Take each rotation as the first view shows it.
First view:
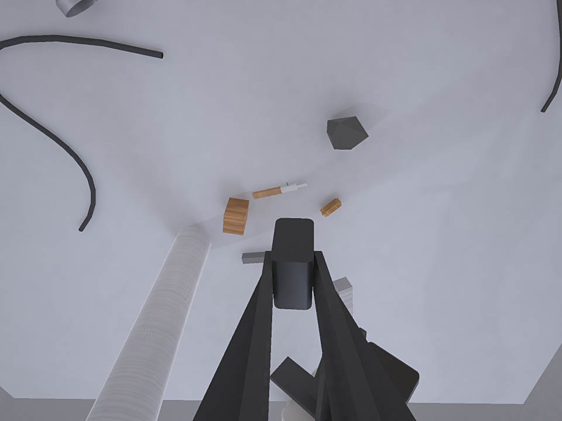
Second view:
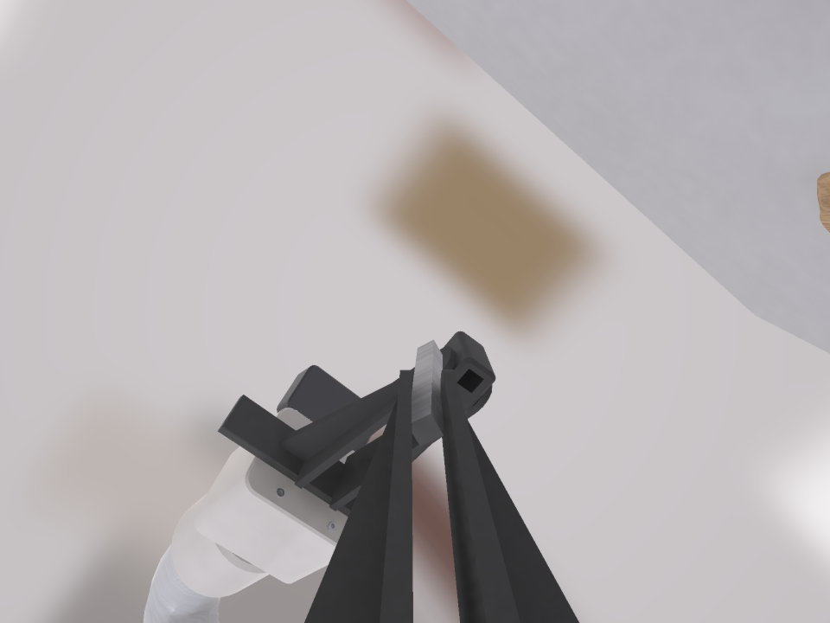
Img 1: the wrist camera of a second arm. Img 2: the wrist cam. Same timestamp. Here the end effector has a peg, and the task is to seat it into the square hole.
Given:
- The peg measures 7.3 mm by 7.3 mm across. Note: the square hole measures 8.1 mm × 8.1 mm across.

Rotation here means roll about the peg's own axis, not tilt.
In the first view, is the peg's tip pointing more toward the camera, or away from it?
toward
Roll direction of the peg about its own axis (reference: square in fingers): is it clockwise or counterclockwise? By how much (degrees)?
clockwise, 29 degrees
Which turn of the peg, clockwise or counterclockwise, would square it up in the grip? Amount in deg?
counterclockwise, 29 degrees
